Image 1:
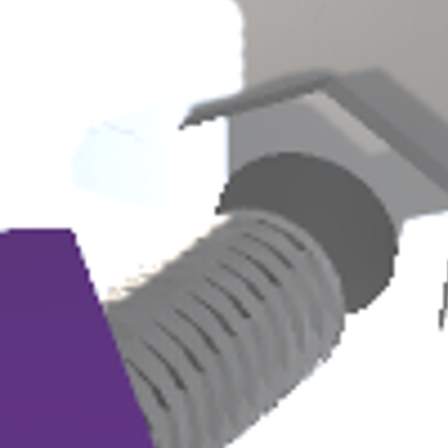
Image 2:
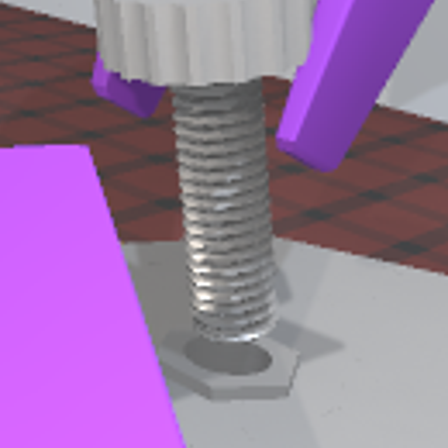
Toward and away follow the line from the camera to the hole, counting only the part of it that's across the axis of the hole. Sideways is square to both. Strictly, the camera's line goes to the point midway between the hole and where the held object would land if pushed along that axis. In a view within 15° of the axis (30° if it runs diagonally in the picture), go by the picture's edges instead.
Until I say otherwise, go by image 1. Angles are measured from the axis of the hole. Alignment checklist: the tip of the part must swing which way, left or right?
left

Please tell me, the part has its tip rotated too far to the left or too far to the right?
Too far to the right.

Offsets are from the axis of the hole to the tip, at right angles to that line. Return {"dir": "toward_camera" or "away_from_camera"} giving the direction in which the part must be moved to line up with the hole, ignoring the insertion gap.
{"dir": "toward_camera"}

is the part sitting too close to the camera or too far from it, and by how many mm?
too far from the camera, 1.4 mm

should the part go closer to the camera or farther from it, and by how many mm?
closer to the camera, 1.4 mm
